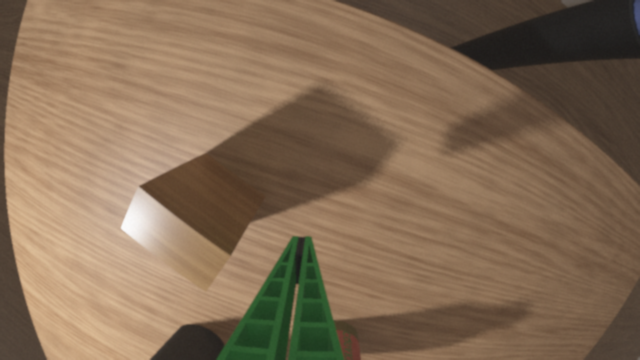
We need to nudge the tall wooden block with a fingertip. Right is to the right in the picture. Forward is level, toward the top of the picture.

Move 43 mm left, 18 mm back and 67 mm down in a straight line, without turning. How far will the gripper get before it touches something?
About 52 mm
